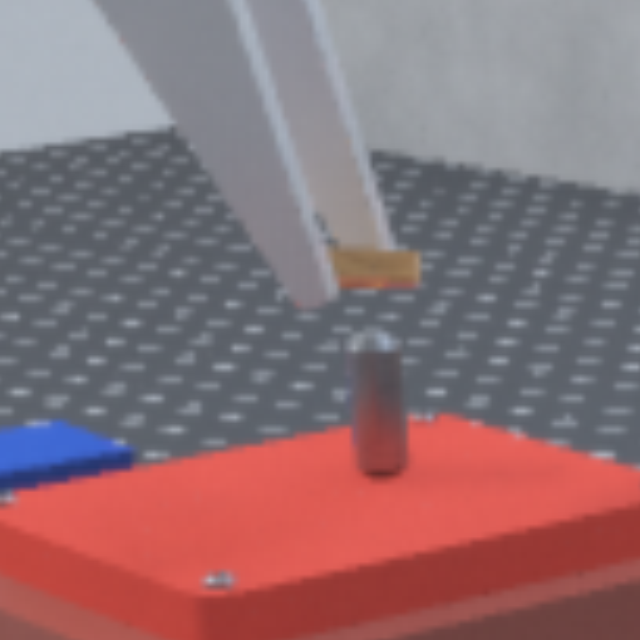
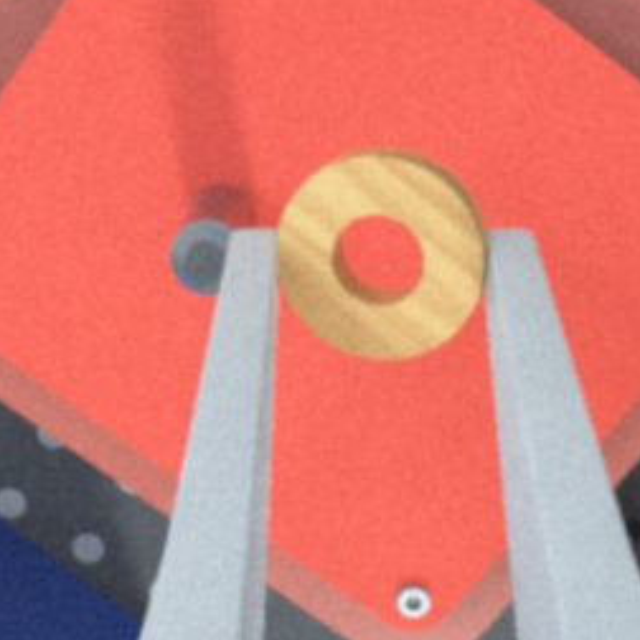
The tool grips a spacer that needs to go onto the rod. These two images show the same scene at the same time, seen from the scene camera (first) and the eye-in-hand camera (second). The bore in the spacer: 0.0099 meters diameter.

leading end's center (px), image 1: (350, 284)
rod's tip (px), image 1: (371, 333)
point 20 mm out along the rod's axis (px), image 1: (361, 213)
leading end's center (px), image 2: (387, 247)
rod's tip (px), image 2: (206, 262)
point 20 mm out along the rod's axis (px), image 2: (188, 313)
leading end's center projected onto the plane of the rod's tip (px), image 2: (384, 219)
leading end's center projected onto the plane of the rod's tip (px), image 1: (356, 361)

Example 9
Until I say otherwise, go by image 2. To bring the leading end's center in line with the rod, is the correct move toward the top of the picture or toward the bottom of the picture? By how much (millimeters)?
down, 5.4 mm

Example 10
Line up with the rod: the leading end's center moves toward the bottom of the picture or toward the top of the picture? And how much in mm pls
down, 5.4 mm

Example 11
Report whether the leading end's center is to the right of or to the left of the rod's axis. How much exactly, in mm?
right, 20.6 mm

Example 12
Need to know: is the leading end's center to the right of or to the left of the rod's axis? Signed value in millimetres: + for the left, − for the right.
-20.6

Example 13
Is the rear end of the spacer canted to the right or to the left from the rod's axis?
left

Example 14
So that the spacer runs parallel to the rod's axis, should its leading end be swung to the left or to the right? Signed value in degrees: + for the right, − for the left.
-14

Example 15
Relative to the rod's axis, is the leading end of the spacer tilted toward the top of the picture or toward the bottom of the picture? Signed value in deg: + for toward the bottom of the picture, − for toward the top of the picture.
-3

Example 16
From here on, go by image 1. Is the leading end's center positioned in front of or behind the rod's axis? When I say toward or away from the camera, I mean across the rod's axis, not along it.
in front

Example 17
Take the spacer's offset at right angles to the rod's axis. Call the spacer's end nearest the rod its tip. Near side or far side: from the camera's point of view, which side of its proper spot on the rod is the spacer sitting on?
Near side

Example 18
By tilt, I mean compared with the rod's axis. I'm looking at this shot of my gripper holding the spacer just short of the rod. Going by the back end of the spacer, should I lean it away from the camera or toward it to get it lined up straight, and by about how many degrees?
Toward the camera, 14°

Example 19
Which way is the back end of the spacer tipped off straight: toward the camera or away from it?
The back end is tipped away from the camera.
